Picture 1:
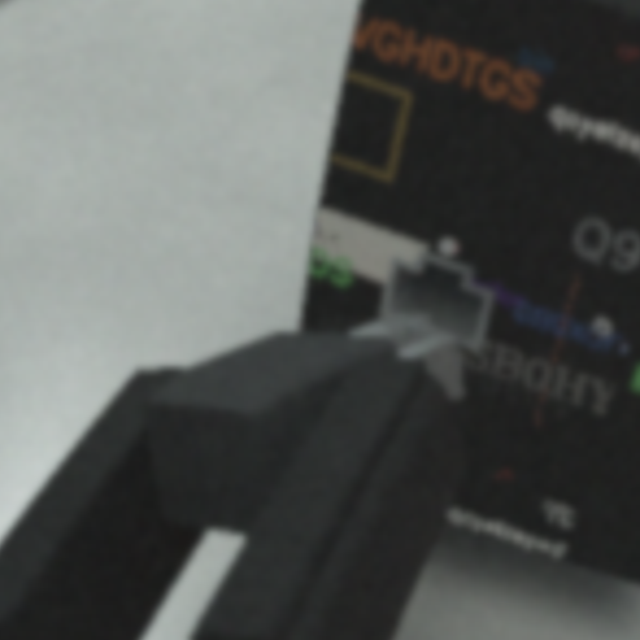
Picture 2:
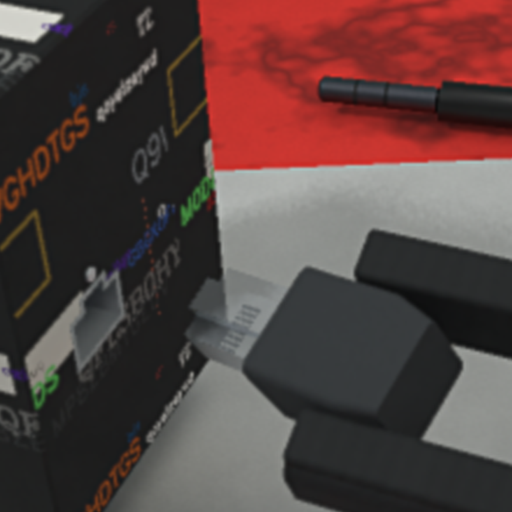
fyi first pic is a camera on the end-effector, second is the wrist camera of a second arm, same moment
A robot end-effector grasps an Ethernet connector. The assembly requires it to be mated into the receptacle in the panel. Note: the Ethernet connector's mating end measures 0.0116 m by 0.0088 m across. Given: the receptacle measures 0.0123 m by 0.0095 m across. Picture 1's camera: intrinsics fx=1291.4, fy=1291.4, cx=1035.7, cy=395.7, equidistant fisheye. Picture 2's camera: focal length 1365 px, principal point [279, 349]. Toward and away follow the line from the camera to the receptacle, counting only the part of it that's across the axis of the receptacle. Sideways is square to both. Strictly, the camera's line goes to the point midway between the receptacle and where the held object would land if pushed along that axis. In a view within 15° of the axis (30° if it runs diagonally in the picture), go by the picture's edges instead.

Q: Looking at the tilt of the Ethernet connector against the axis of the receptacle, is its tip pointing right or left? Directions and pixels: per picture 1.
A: Right
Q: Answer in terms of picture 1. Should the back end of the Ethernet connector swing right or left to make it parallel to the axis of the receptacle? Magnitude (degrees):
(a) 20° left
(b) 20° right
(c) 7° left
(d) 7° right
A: b
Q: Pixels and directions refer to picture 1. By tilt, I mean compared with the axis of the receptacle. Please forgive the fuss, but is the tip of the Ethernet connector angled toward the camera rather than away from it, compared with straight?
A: No
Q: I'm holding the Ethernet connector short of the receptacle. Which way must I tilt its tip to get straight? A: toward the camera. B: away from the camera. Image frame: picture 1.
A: A
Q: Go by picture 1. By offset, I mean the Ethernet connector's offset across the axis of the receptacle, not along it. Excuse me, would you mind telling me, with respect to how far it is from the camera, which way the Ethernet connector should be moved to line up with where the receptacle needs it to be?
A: Farther from the camera
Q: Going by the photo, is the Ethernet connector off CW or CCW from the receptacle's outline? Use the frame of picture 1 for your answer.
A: It's off 24° CCW.
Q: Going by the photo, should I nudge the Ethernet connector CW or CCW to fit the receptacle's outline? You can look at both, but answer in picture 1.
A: Nudge it 24° CW.
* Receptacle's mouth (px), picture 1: [435, 303]
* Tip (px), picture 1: [419, 362]
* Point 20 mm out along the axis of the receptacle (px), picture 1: [381, 391]
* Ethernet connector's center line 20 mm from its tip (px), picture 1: [312, 414]
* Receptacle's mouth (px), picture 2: [97, 320]
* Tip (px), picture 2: [216, 312]
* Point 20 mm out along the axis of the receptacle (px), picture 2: [220, 353]
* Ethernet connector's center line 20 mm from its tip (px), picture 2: [321, 351]
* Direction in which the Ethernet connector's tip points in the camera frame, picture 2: [-0.73, -0.28, 0.63]
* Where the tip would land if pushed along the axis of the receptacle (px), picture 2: [105, 284]
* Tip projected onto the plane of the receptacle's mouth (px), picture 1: [467, 285]
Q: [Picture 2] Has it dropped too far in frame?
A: No
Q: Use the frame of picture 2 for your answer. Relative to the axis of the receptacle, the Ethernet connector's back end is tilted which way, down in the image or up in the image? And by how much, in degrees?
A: 5° down
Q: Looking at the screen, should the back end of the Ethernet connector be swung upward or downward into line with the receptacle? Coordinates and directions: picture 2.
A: upward
